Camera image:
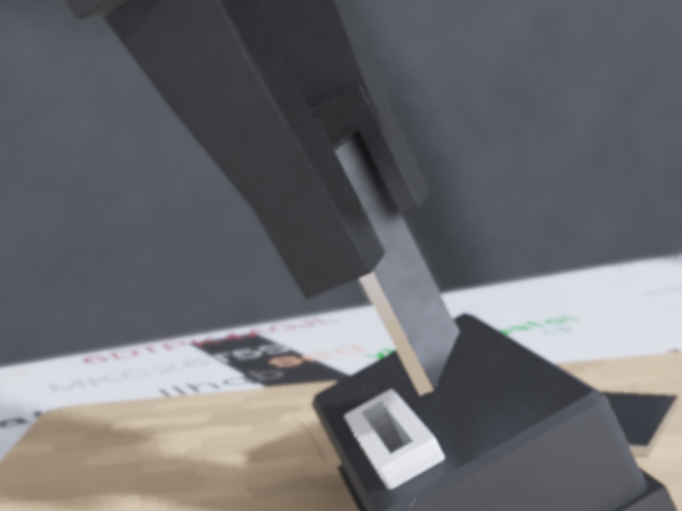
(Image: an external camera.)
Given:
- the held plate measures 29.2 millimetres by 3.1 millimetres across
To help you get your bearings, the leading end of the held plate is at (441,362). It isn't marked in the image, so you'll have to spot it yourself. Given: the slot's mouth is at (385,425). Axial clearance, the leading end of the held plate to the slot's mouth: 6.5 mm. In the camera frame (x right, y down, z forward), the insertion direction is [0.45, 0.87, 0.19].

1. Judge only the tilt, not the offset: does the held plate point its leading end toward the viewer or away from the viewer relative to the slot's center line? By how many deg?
away, 0.3°

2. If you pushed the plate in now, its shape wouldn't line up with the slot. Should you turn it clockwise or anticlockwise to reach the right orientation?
Turn it anticlockwise.

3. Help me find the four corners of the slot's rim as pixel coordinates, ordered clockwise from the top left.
(360,412), (381,400), (414,441), (390,454)

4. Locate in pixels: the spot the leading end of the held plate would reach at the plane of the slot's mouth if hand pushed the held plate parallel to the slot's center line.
(454,388)

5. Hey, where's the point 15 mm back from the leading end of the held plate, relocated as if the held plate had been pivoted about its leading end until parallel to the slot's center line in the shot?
(409,300)

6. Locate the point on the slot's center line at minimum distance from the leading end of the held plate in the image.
(371,399)
